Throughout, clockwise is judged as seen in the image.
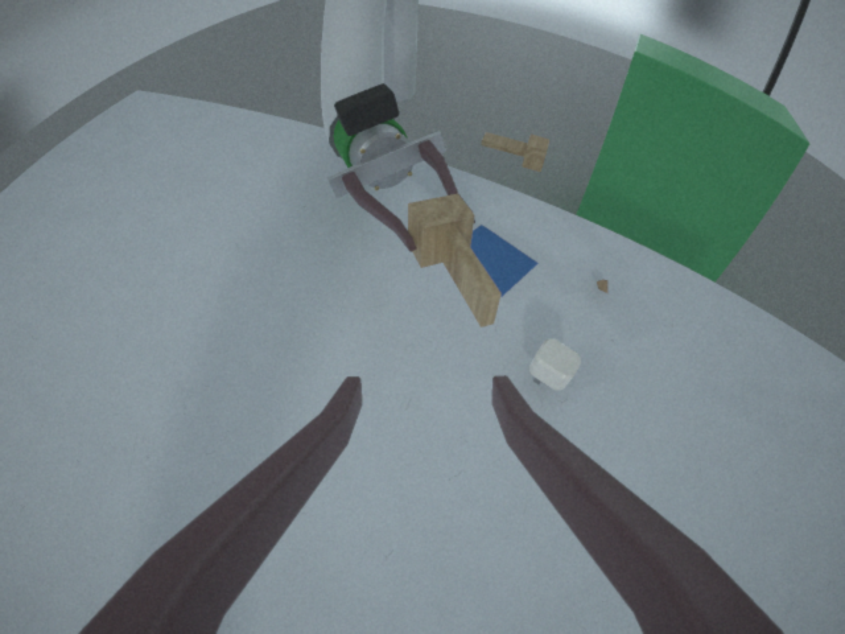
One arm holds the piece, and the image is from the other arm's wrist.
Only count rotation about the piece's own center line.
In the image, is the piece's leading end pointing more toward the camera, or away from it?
Toward
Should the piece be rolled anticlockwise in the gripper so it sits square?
Yes
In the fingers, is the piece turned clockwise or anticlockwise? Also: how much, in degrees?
13.8° clockwise
